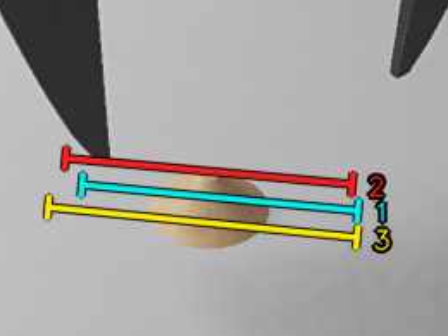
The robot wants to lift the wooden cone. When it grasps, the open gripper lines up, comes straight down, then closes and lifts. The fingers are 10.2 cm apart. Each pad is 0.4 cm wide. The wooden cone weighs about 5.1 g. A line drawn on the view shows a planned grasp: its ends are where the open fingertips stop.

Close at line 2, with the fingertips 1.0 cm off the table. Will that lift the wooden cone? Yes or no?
No
